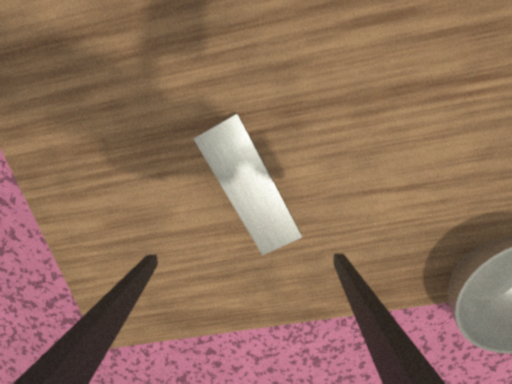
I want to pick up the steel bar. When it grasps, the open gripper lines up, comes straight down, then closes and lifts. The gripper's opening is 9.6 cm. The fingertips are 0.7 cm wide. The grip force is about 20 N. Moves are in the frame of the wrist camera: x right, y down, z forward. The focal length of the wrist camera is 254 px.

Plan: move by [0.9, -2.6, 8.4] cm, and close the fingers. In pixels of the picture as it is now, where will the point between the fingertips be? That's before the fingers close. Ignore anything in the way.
[259, 203]

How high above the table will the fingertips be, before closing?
2.1 cm

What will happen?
The fingers miss it, and close on air.
